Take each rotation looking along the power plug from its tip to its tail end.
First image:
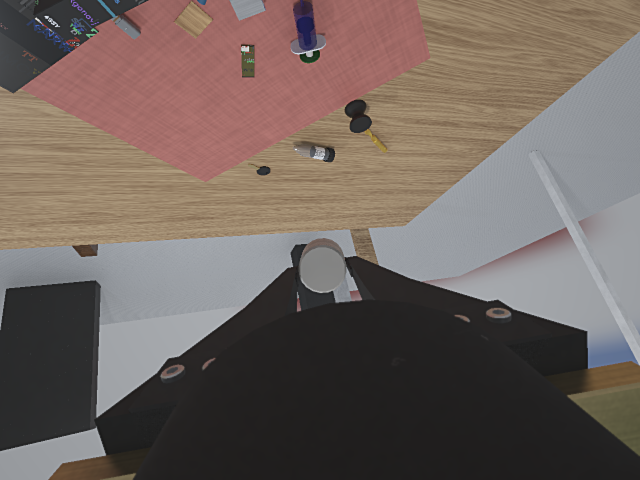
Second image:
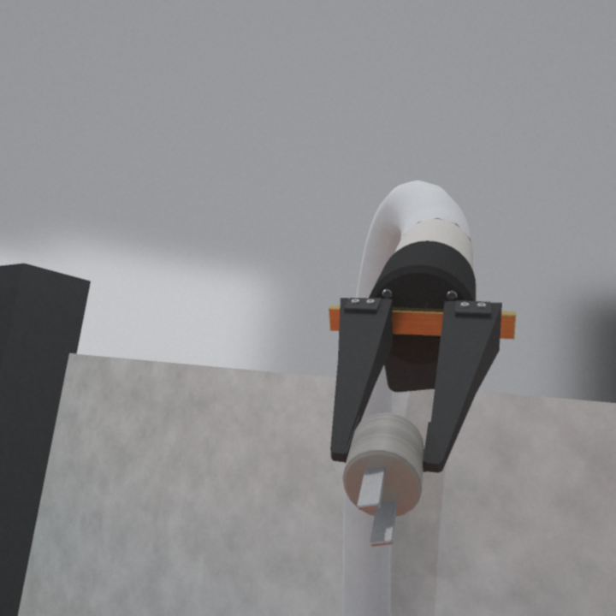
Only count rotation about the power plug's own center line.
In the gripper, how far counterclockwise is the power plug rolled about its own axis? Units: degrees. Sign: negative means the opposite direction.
+15
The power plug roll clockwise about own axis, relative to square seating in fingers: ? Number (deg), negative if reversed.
-15
